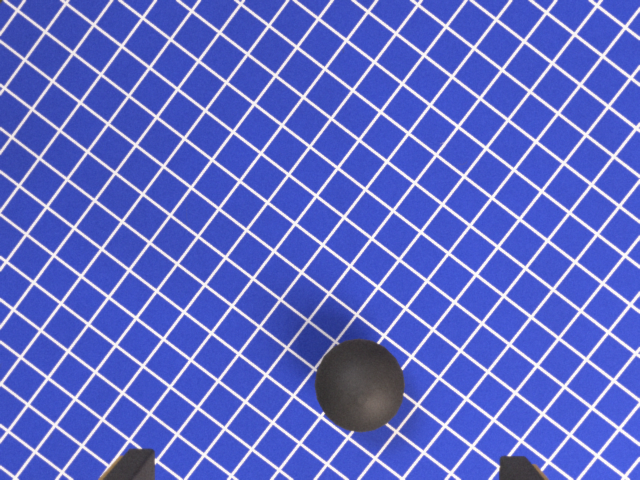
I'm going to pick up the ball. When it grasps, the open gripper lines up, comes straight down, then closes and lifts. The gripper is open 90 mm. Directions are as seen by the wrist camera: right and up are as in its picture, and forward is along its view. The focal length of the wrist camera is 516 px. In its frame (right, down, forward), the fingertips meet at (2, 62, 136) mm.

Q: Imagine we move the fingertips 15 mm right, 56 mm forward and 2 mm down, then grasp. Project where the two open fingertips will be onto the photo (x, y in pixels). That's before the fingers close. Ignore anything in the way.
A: (242, 409) and (485, 414)

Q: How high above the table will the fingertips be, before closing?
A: 41 mm

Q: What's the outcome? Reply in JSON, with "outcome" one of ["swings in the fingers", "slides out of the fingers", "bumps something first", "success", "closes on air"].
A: {"outcome": "closes on air"}

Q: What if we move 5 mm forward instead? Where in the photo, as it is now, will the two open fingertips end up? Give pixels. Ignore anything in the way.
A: (161, 463) and (492, 470)
